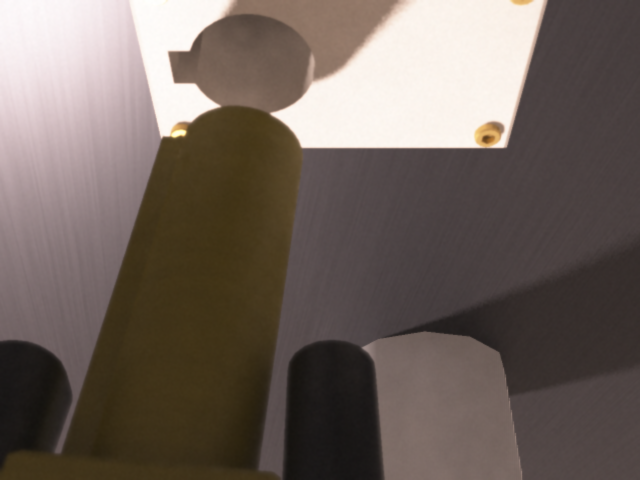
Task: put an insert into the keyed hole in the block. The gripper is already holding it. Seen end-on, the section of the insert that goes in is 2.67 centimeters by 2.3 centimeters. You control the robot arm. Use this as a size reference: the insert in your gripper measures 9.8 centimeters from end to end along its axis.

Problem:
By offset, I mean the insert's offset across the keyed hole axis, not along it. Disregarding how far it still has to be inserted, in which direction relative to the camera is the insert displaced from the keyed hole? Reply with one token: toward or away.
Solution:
away

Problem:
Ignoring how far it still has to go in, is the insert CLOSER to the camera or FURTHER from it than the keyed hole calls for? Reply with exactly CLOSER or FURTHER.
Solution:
FURTHER

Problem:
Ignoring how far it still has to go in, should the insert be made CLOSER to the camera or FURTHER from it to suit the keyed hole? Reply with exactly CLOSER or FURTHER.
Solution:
CLOSER

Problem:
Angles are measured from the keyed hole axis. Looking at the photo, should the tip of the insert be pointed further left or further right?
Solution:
It should be pointed further left.

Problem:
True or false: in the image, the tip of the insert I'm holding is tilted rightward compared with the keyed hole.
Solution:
True

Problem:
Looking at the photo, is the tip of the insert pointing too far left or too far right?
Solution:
It's pointing too far right.
